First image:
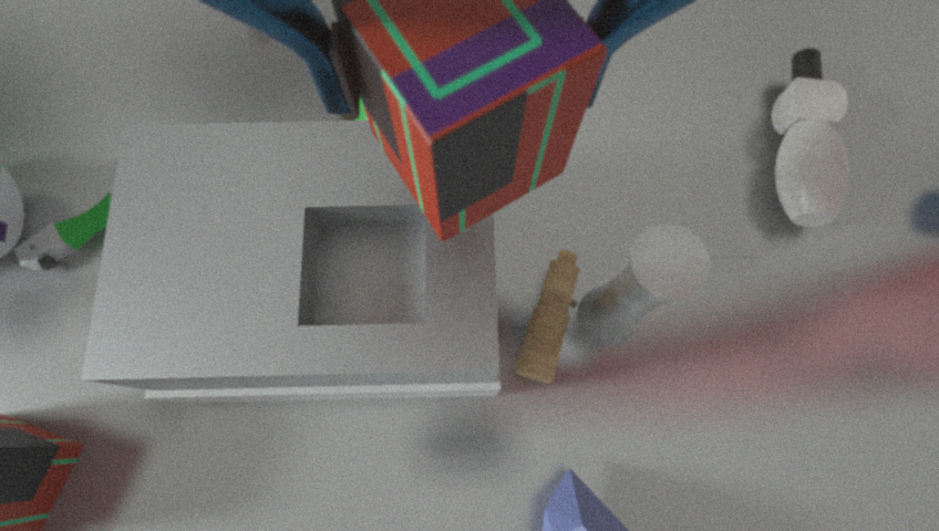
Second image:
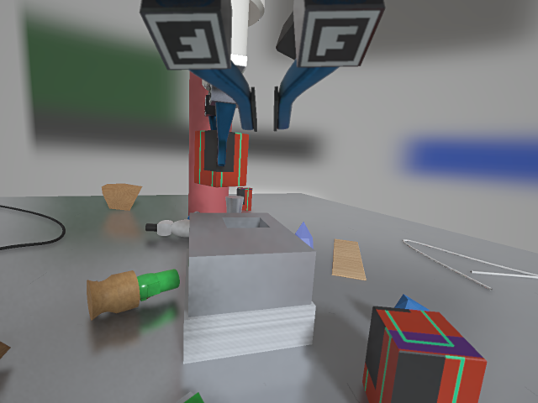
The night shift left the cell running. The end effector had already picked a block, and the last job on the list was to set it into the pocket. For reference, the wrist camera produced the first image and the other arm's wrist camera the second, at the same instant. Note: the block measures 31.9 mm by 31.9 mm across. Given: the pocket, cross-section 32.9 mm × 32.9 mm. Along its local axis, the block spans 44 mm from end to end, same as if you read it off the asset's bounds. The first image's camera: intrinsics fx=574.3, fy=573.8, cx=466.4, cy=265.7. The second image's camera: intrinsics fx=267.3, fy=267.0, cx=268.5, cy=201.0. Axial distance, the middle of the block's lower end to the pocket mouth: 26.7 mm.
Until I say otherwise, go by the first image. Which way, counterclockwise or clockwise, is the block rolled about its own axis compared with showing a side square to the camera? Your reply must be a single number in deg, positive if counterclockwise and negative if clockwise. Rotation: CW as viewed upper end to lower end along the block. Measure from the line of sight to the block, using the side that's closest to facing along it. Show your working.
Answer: Across its lower end, its midline runs from [407, 185] to [522, 121]
Square to the camera, that would run from [398, 153] to [533, 153]
So it's rolled about 32° counterclockwise
So: 32
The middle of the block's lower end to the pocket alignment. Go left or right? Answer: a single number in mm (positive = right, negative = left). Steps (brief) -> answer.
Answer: Lower end at [466, 153], pocket at [363, 263]
Gap along the axis ≈ 26.7 mm
Pushed straight in, it lands at [466, 199]
Its miss has a component of 115.1 px right
Scale that way ≈ 3.72 px/mm
Offset = 115.1 / 3.72 = 30.9 mm
So: -30.9
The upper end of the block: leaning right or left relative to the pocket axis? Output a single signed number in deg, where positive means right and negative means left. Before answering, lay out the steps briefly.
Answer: Lower end at [466, 153]
30 mm back along its center line: [466, 74]
If it were straight, that would be at [466, 74]
The difference has a component of 0.0 px right
At about 5.52 px/mm, that's 0.0 / 5.52 = 0.0 mm
Its upper end leans asin(0.0 / 30) = 0° that way
So: 0
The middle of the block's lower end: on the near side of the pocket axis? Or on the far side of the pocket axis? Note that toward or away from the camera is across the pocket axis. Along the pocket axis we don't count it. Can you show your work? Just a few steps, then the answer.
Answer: The first image: lower end at [466, 153], pocket at [363, 263]
The second image: lower end at [220, 184], pocket at [245, 222]
Let g be the gap along the axis, d the offset away from the first image's camera, and s the offset to the right in the first image
s ≈ 31.0 mm
In the first image it looks 10.2 mm out along the axis: 0.34 g + 0.9 d - 0.28 s = 10.2
In the second image it looks 31.6 mm out along the axis: 0.97 g - 0.1 d + 0.22 s = 31.6
Solving: g = 26.7 mm, d = 10.9 mm
So: Far side
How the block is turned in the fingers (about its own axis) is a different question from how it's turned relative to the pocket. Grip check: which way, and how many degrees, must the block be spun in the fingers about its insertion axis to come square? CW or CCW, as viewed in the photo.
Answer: CW 30°
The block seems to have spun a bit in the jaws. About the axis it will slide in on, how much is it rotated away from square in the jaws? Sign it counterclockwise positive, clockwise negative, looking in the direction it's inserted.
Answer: 30°
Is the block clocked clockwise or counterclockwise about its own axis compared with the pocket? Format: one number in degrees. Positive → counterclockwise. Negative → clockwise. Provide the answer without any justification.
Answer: 30
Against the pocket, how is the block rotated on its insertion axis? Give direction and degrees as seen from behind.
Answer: Anticlockwise 30°
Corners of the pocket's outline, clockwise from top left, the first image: [304, 207], [425, 204], [425, 323], [297, 326]
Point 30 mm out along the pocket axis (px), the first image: [339, 222]
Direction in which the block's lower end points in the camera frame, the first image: [0.00, 0.29, 0.96]
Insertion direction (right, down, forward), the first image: [0.00, 0.29, 0.96]
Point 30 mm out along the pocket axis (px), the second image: [246, 185]
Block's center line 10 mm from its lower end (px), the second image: [220, 173]
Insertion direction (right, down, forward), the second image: [-0.06, 0.98, 0.17]
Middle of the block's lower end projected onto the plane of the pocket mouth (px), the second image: [219, 214]
